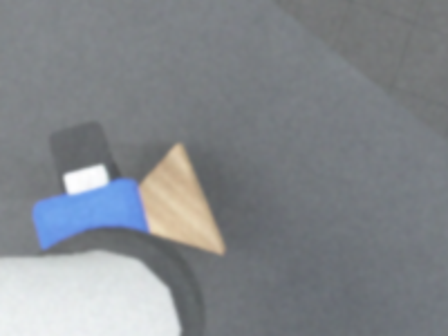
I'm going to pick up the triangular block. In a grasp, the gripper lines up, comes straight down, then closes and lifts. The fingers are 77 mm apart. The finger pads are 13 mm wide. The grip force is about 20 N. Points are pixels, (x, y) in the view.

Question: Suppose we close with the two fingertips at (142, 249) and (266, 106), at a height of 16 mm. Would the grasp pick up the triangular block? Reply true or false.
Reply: true
